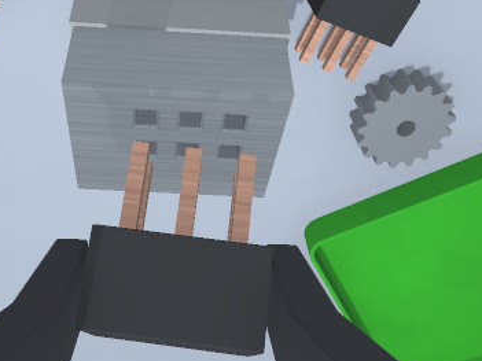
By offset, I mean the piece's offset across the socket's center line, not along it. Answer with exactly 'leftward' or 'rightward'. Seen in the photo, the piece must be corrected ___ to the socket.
leftward

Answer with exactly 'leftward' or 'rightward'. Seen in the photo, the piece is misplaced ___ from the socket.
rightward

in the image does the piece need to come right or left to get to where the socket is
left

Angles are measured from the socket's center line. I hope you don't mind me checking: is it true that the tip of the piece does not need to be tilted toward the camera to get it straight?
Yes

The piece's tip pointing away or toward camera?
toward

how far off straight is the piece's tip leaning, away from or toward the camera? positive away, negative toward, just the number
-19.5°

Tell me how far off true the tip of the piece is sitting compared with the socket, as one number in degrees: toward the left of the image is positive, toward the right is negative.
-6.7°

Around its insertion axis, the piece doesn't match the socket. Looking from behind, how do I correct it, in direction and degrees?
Clockwise by 2.0°

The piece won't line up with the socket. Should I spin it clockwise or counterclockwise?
Spin it 2.0° clockwise.

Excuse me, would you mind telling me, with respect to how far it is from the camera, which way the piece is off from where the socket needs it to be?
Too near the camera

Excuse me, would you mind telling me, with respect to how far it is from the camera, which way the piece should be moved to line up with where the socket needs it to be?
Farther from the camera
